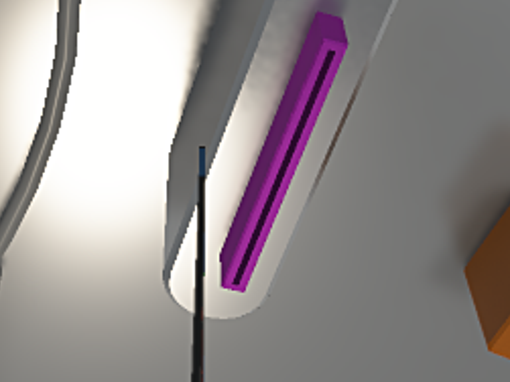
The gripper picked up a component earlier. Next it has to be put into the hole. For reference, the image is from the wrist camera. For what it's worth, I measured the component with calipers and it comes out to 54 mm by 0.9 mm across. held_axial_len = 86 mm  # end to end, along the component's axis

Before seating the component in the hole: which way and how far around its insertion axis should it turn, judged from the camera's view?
clockwise 17°

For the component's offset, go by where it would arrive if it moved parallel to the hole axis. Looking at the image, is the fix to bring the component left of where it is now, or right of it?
The fix is to bring it right.

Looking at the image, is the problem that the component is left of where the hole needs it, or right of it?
It's left of it.

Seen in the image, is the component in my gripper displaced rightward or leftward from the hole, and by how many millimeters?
Leftward, 14.4 mm

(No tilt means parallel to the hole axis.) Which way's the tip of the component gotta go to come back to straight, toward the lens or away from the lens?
Toward
